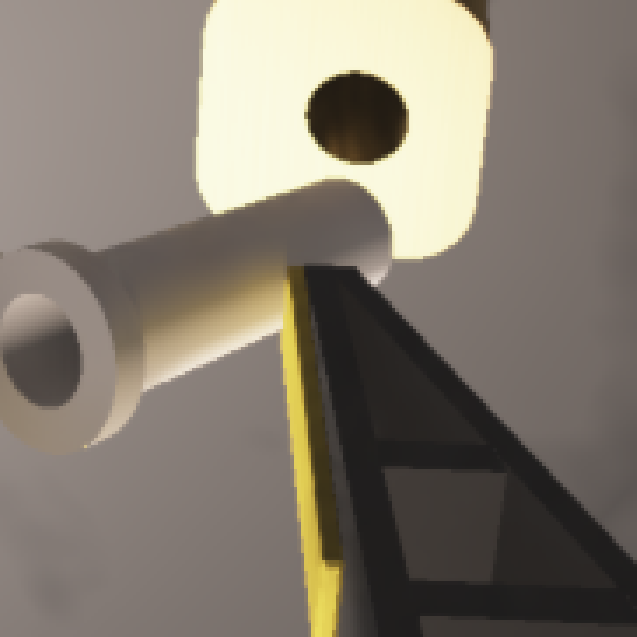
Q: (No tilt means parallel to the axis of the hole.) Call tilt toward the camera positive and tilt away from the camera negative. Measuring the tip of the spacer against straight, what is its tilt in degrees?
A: -11°
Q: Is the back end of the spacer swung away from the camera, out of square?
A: No
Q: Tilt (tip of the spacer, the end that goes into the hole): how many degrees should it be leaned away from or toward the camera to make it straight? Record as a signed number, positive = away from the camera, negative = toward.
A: -11°
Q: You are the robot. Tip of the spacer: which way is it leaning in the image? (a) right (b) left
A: a
